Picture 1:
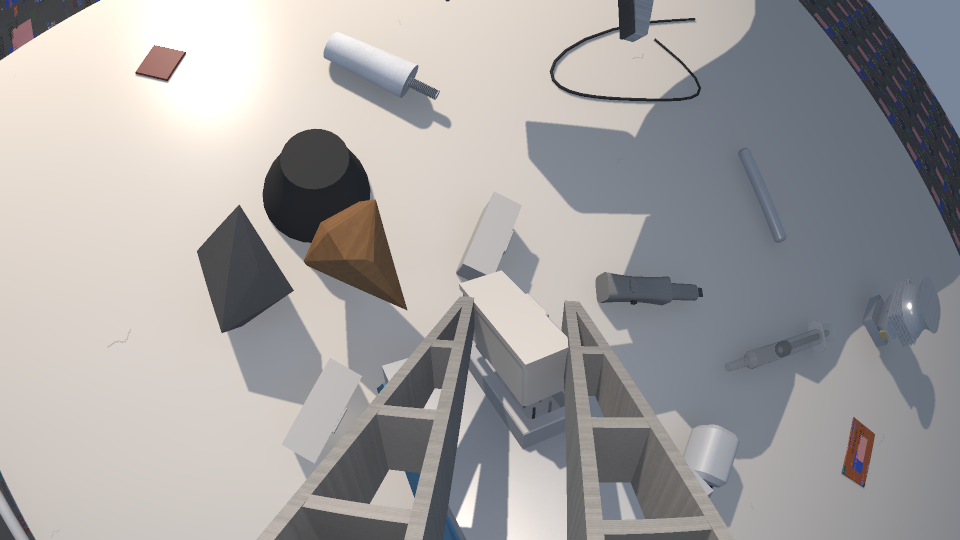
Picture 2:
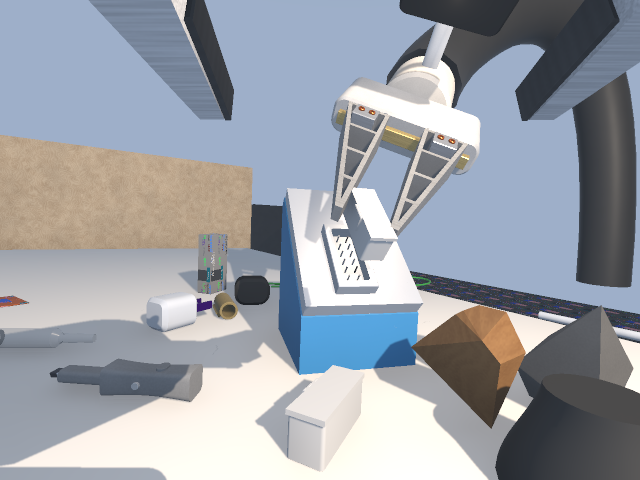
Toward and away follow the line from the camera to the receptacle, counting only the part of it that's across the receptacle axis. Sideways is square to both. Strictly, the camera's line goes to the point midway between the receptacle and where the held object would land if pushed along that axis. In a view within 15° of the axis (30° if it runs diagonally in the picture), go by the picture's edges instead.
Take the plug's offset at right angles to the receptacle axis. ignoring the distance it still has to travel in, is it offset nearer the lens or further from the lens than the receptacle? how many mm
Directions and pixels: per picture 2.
further from the lens, 5.5 mm

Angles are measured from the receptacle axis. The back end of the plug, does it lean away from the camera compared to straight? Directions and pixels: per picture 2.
Yes

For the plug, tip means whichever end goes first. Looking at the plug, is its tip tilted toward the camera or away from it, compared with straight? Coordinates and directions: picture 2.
toward

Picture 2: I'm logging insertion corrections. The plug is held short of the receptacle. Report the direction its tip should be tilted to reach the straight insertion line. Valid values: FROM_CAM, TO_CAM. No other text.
FROM_CAM

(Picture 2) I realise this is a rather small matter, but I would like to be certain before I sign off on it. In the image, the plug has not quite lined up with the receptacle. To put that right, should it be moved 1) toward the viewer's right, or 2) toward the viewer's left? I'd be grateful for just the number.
2

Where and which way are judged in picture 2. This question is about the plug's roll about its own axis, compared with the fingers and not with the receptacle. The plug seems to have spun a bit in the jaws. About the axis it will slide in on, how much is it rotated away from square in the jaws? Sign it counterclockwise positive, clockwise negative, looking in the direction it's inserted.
31°
